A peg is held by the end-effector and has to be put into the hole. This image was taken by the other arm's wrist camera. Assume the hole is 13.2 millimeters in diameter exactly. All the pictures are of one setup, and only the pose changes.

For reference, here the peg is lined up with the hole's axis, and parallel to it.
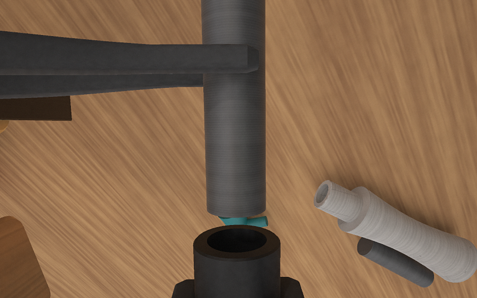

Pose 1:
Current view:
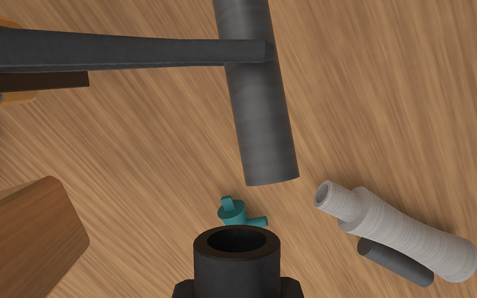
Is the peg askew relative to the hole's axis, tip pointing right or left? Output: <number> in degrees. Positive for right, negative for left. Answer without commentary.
+10
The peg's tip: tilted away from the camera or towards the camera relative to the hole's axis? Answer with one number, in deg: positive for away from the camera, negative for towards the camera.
-6
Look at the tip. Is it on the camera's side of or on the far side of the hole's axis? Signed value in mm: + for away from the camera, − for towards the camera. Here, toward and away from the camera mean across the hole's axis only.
+6.2

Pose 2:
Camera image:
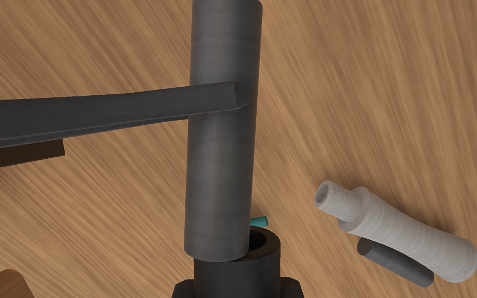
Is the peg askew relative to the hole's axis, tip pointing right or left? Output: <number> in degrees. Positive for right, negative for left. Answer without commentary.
-4
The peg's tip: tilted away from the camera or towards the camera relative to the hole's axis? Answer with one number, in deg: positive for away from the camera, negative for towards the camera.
-1
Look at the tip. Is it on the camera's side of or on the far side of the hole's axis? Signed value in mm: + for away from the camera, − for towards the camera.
-5.7

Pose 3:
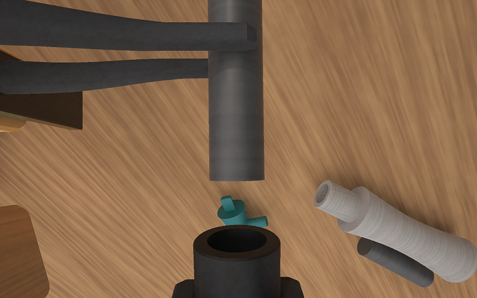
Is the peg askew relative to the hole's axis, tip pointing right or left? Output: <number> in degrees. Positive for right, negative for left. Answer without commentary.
0
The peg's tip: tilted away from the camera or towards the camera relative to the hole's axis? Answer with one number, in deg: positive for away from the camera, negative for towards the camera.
-8
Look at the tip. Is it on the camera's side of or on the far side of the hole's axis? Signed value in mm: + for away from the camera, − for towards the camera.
+4.9

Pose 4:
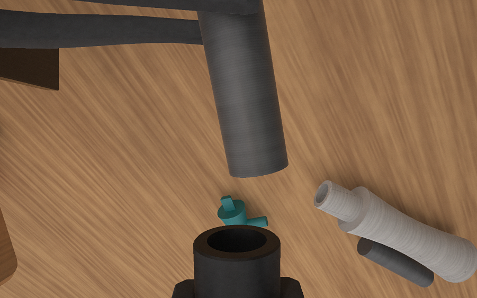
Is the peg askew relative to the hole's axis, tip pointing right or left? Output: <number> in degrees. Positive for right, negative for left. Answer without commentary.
+10
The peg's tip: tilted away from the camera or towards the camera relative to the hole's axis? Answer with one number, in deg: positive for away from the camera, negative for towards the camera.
+5
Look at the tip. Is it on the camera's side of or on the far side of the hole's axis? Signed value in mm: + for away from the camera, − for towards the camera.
+0.4

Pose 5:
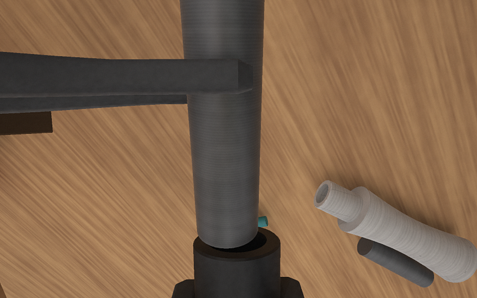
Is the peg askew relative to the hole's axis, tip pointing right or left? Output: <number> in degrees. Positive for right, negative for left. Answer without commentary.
0
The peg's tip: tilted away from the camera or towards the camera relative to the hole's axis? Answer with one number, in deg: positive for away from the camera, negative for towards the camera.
+17
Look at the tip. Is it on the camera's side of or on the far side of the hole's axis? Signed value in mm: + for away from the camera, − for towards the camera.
-2.1

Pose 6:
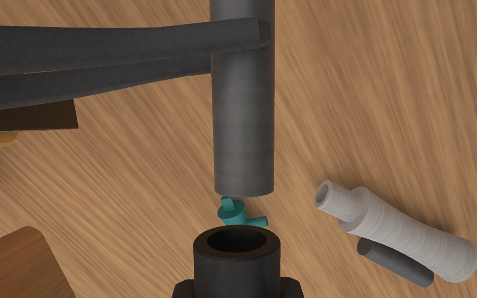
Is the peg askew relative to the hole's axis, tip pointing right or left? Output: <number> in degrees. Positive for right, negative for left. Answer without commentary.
0
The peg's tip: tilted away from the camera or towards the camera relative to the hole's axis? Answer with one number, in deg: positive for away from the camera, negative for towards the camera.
+2
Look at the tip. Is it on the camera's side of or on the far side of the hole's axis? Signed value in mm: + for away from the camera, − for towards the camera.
+0.1

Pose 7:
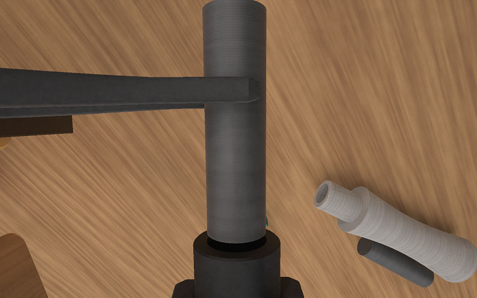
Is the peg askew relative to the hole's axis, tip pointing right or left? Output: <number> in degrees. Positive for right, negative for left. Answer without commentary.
0
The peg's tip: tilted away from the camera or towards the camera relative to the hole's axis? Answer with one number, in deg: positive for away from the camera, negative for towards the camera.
0
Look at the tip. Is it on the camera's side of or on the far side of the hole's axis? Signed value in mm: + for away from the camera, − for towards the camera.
0.0
